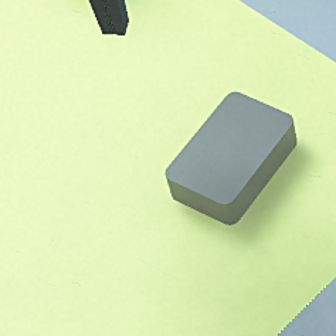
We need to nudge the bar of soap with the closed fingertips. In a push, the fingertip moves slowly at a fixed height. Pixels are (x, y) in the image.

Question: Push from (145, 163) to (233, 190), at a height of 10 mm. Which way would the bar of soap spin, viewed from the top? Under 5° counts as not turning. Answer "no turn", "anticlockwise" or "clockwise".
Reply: anticlockwise
